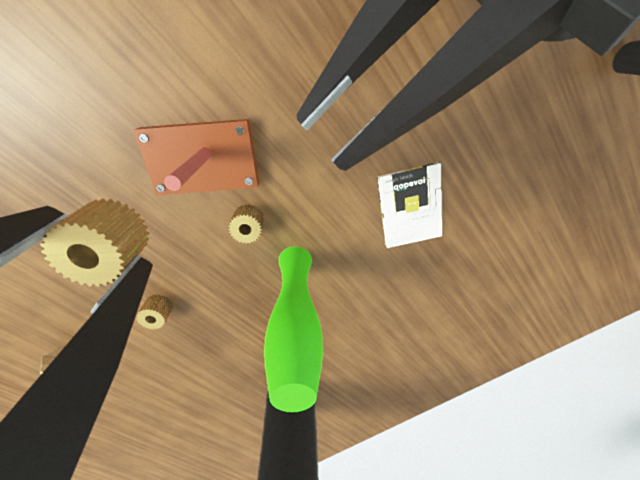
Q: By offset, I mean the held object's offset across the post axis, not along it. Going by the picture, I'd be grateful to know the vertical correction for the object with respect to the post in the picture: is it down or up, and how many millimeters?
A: Up, 3 mm
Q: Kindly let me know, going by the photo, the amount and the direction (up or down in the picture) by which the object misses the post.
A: Down, 3 mm
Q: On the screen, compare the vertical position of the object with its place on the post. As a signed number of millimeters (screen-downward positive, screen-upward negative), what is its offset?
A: +3 mm
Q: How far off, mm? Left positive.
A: 6 mm
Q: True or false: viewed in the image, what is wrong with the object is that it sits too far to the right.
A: False
